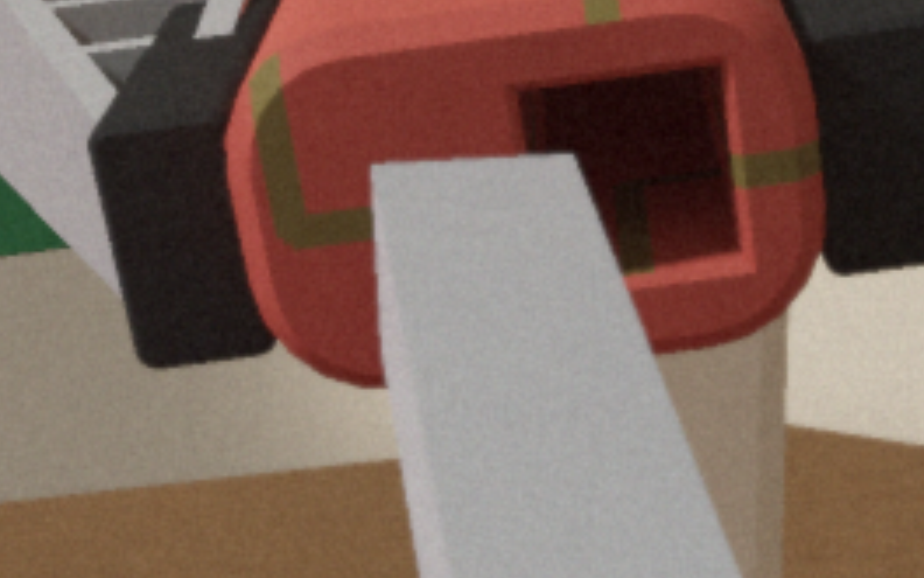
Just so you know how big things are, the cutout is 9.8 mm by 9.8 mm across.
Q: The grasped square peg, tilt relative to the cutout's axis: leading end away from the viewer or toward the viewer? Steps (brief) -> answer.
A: If it were straight, the grasped square peg would be seen about 17° from end-on
It's seen about 23° from end-on
Its rear end leans 23 - 17 = 6° away from the viewer, so its leading end points toward the viewer
Answer: toward

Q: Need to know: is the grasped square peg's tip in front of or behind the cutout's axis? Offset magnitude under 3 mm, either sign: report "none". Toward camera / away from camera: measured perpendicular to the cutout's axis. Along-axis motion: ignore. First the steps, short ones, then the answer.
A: Leading end at (474, 250), cutout at (632, 180)
Gap along the axis ≈ 9.8 mm
Pushed straight in, it lands at (479, 189)
Its miss has a component of 7.2 px away from the viewer
Scale that way ≈ 20.26 px/mm
Offset = 7.2 / 20.26 = 0.4 mm
Answer: none

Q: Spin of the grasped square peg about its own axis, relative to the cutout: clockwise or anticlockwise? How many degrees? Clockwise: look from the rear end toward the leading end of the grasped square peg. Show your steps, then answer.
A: Across its leading end, its midline runs from (385, 255) to (563, 244)
Matched to the cutout, that would run from (386, 265) to (562, 234)
So it's rolled about 7° clockwise
Answer: clockwise, 7 deg

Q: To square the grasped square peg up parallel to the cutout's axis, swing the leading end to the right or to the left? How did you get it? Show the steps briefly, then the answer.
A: Leading end at (474, 250)
20 mm back along its center line: (529, 451)
If it were straight, that would be at (461, 411)
The difference has a component of 67.0 px to the right
At about 26.76 px/mm, that's 67.0 / 26.76 = 2.5 mm
Its rear end leans asin(2.5 / 20) = 7° that way, so its leading end points to the left
Answer: right

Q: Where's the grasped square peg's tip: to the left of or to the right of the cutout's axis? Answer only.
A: left

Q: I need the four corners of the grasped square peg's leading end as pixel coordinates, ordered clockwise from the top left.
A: (380, 170), (561, 160), (564, 326), (389, 337)

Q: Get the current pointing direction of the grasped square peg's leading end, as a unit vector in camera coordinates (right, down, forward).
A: [-0.17, -0.50, 0.85]

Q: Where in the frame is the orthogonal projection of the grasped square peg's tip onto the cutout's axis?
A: (639, 240)
